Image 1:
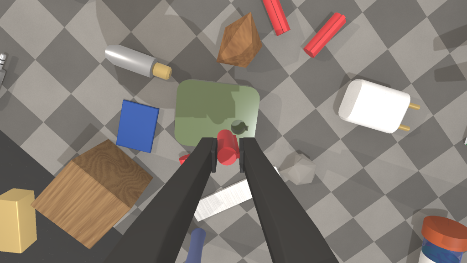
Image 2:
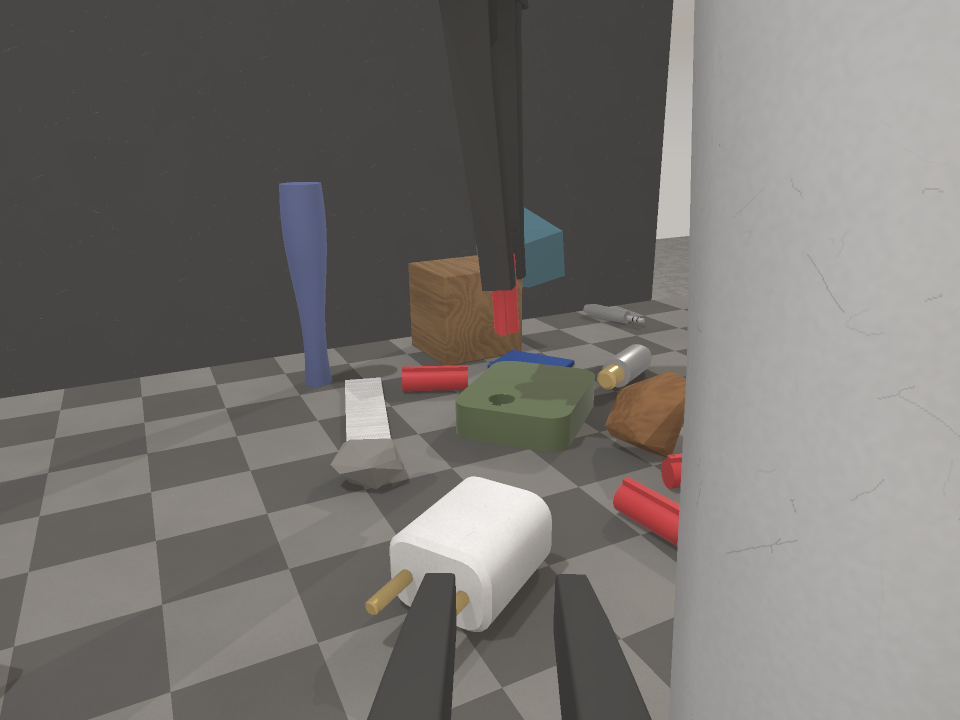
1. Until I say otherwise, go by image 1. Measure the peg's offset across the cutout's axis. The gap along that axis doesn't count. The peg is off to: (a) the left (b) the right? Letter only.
a
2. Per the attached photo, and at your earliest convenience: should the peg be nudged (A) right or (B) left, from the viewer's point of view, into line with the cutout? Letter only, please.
A
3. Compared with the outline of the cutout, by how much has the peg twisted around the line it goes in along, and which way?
Anticlockwise, 6.6°.
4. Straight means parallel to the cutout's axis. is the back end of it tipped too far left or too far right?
right
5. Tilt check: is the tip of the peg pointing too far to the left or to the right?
left
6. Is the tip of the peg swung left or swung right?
It's swung left.
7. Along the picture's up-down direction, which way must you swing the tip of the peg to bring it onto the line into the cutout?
Downward
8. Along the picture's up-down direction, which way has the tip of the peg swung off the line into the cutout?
Upward
